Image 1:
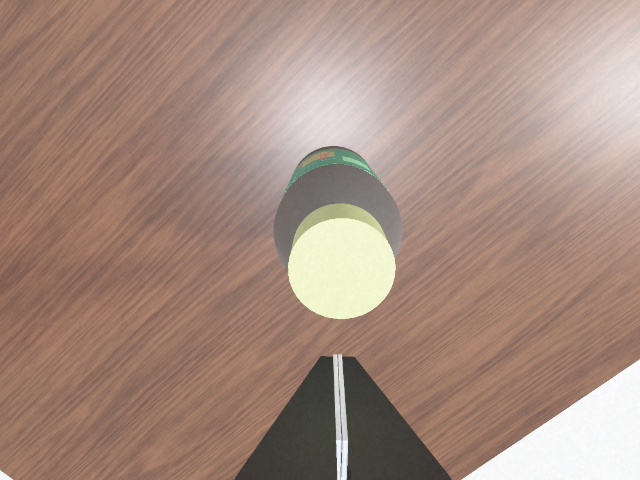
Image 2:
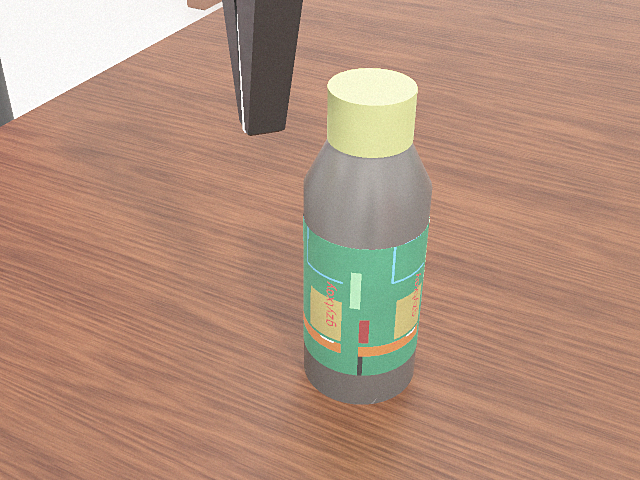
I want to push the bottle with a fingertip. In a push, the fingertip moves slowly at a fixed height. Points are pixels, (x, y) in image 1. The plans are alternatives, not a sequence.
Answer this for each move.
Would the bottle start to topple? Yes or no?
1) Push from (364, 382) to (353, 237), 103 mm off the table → Yes
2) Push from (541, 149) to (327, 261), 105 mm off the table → Yes
